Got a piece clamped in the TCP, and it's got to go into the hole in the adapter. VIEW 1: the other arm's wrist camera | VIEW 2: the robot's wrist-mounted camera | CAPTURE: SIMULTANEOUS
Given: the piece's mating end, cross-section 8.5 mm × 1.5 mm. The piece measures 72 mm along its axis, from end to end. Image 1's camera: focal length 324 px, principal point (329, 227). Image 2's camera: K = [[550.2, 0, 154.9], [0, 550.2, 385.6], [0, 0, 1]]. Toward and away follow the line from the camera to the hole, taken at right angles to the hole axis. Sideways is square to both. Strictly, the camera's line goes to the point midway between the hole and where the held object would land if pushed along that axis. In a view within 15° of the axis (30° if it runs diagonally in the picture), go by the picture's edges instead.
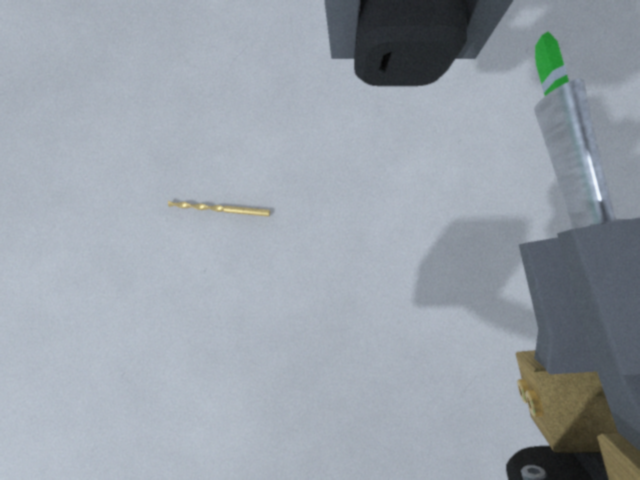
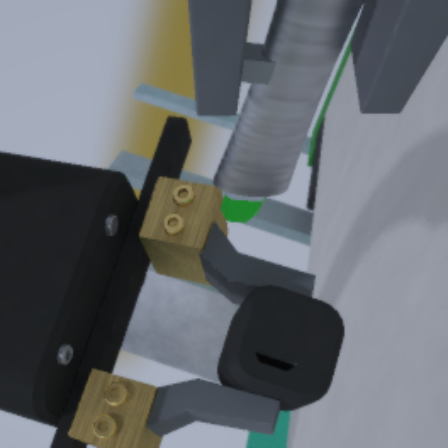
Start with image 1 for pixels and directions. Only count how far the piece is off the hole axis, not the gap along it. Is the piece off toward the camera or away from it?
toward
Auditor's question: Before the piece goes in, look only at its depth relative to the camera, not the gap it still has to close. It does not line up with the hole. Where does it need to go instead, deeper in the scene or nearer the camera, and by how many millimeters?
Deeper in the scene, 7.1 mm
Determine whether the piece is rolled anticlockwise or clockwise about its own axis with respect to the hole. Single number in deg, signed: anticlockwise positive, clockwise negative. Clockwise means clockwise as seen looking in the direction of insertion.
18
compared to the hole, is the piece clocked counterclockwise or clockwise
counterclockwise
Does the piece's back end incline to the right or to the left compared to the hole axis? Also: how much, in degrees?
right, 13°
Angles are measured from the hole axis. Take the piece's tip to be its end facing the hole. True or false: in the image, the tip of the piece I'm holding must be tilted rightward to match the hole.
True
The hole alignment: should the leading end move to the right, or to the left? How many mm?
left, 30.8 mm
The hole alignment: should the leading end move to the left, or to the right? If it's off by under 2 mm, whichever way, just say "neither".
left
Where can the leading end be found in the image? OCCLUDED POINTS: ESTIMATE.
(540, 39)
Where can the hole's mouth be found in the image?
(385, 62)
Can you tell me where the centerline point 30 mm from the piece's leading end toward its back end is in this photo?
(584, 194)
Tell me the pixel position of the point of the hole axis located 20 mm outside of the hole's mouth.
(385, 144)
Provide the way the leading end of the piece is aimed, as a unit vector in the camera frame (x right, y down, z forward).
[-0.23, -0.97, 0.05]
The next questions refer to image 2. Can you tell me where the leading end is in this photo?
(236, 220)
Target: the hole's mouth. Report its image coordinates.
(274, 362)
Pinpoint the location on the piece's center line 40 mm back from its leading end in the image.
(301, 49)
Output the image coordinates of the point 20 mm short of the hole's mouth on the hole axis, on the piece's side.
(303, 340)
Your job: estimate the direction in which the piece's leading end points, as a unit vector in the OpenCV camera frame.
[-0.11, 0.37, 0.92]
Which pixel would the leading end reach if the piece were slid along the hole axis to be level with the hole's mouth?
(232, 231)
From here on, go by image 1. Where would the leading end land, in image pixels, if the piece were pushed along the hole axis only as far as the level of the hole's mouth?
(539, 10)
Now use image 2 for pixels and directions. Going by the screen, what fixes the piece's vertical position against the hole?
Bring it lower
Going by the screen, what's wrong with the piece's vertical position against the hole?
It's high
